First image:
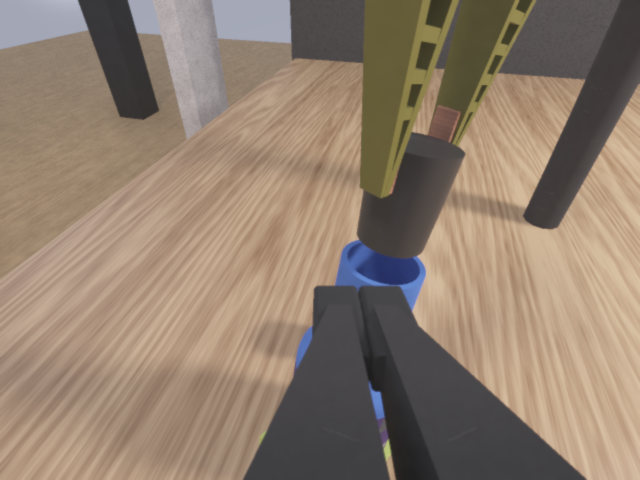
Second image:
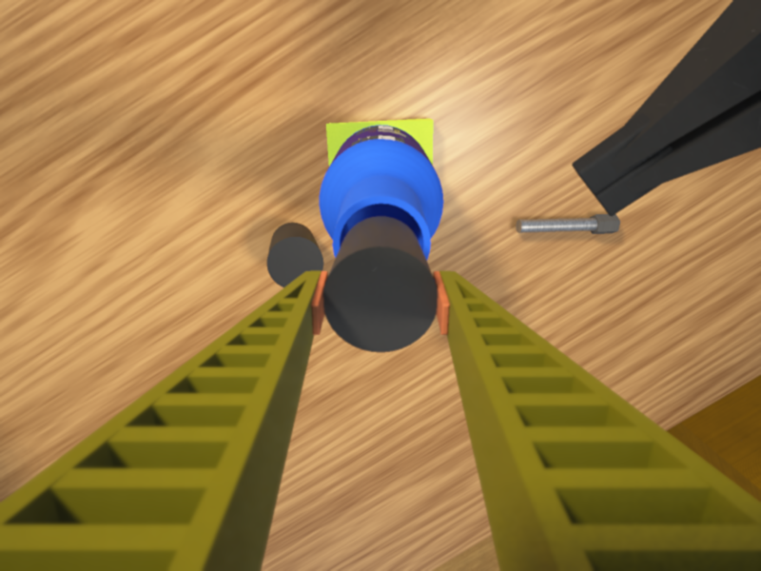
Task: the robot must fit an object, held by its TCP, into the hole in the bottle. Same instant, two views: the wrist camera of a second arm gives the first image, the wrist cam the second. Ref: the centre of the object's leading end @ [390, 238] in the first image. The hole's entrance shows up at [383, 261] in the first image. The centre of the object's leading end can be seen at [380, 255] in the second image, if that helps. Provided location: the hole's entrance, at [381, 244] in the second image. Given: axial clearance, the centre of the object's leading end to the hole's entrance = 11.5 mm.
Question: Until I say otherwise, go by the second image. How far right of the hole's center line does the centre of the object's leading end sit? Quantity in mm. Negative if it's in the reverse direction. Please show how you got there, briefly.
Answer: Leading end at [380, 255], hole at [381, 244]
Gap along the axis ≈ 11.5 mm
Pushed straight in, it lands at [380, 245]
Its miss has a component of 0.9 px left
Scale that way ≈ 2.67 px/mm
Offset = 0.9 / 2.67 = 0.3 mm
Answer: -0.3

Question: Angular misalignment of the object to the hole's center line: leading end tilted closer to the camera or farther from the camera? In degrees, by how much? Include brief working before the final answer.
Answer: If it were straight, the object would be seen about 19° from end-on
It's seen about 19° from end-on
Its back end leans 19 - 19 = 0°
Answer: 0°
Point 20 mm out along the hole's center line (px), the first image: [395, 221]
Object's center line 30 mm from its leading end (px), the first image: [410, 169]
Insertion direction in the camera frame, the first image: [-0.14, 0.84, 0.52]
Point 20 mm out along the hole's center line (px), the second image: [381, 263]
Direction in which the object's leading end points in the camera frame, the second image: [0.00, -0.38, 0.92]
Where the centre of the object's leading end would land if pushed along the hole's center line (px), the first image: [383, 261]
